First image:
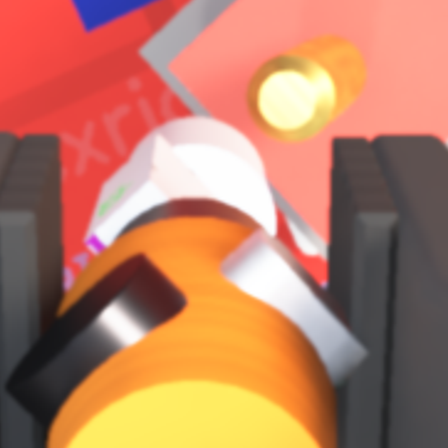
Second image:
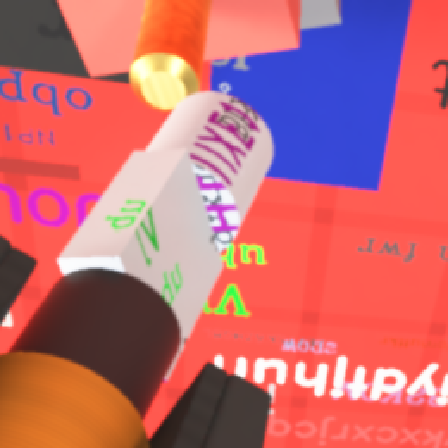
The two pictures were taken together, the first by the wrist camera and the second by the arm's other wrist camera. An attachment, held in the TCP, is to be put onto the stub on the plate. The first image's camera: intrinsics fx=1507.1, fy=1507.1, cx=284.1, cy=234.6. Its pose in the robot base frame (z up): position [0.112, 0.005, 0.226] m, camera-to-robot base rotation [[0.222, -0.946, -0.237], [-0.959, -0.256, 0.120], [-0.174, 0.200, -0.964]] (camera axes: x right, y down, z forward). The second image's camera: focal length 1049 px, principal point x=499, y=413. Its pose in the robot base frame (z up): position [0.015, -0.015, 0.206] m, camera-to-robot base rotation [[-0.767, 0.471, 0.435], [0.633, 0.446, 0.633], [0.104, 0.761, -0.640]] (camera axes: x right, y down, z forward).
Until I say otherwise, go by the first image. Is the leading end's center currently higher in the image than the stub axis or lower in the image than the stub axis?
Lower
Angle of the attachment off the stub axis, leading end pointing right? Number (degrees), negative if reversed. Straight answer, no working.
-13
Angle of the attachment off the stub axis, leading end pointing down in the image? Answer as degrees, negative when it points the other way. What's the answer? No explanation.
-1
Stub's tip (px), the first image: x=287, y=100
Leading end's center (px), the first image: x=195, y=187
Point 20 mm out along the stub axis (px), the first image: x=247, y=127
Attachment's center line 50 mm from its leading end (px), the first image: x=194, y=342
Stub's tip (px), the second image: x=163, y=90
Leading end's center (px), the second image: x=221, y=140
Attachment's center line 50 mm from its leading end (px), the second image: x=66, y=405
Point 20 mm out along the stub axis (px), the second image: x=146, y=184
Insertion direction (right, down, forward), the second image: [-0.10, -0.76, 0.64]
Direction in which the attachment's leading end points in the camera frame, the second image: [0.07, -0.66, 0.75]
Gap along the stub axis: 14.0 mm
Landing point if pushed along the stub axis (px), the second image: x=228, y=77
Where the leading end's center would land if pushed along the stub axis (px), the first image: x=227, y=163
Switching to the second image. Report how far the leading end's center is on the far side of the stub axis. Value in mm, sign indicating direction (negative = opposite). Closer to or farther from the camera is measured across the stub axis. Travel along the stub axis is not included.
-4.2
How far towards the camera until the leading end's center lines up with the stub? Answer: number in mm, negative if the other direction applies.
-4.2
